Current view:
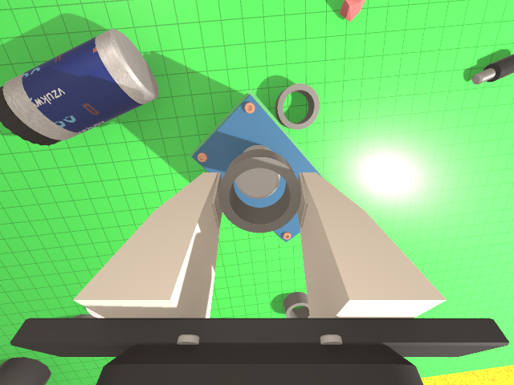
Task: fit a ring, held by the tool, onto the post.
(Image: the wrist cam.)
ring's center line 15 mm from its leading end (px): [259, 195]
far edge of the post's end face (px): [257, 197]
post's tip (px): [257, 179]
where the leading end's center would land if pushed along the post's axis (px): [259, 181]
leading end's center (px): [259, 184]
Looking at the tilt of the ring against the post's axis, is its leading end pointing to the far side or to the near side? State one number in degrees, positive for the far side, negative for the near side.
2
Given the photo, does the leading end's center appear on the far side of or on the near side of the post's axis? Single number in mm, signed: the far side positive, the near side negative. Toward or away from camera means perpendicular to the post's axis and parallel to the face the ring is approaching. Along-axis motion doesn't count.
0.8
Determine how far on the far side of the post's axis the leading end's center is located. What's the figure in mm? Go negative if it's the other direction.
0.8
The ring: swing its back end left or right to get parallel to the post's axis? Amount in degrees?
0°
